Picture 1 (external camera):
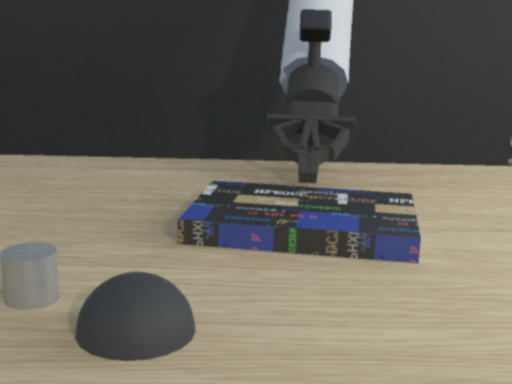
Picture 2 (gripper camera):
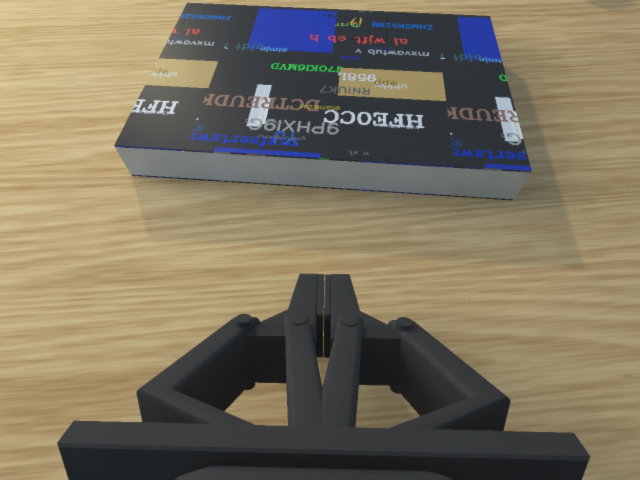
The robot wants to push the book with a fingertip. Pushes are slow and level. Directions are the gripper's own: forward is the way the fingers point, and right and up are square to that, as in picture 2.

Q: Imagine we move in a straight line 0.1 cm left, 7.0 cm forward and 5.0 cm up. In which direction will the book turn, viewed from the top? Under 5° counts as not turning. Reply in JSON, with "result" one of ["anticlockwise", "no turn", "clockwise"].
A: {"result": "no turn"}

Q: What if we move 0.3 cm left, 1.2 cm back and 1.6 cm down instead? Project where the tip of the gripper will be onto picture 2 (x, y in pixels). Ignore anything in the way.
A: (315, 349)
